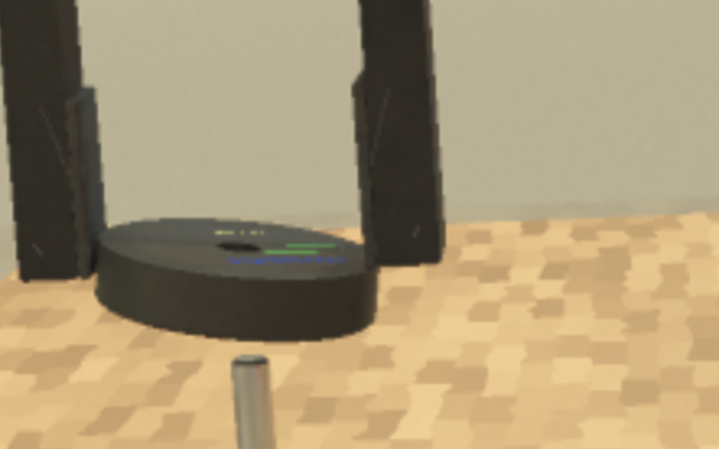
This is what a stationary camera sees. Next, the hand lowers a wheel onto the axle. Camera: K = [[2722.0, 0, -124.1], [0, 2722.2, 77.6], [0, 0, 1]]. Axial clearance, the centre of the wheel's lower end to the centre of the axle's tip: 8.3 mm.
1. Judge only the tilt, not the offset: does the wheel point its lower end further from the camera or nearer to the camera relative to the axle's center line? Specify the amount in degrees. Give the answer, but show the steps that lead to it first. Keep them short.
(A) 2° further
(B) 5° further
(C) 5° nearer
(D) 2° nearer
If it were straight, the wheel would be seen about 79° from end-on
It's seen about 77° from end-on
Its tail end leans 79 - 77 = 2° nearer to the camera, so its lower end points further from the camera
Final answer: A

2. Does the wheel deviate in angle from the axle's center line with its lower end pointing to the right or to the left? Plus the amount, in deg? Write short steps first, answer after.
Lower end at (234, 308)
10 mm back along its center line: (238, 252)
If it were straight, that would be at (229, 251)
The difference has a component of 8.6 px to the right
At about 5.83 px/mm, that's 8.6 / 5.83 = 1.5 mm
Its tail end leans asin(1.5 / 10) = 9° that way, so its lower end points to the left
Final answer: 9° left
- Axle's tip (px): (250, 357)
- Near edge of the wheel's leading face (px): (235, 341)
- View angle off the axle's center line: 78°
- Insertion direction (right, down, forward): [0.09, 0.99, 0.10]
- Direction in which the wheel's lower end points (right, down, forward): [-0.05, 0.99, 0.15]
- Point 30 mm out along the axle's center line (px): (237, 186)
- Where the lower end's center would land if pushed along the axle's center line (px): (237, 355)
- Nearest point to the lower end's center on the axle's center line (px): (246, 310)
